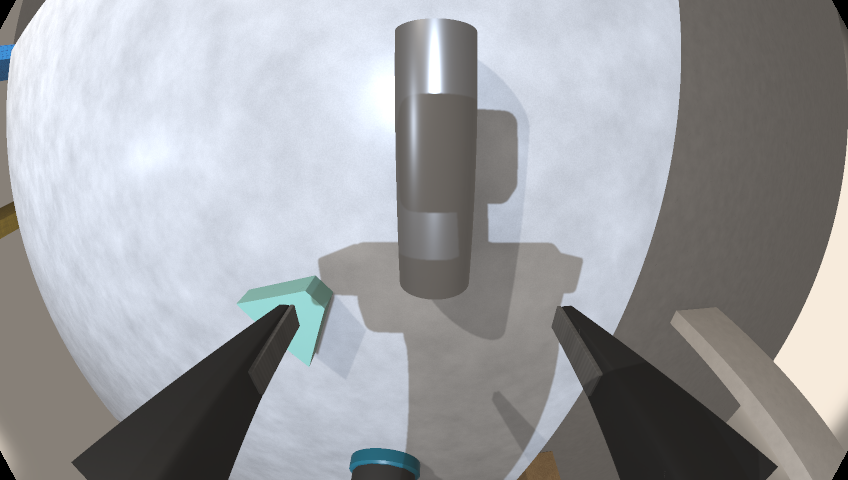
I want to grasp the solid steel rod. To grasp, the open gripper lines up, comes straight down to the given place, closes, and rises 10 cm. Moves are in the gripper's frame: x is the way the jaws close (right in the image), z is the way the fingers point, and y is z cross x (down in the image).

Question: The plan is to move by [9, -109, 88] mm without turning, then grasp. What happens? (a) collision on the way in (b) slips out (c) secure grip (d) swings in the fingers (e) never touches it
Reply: d
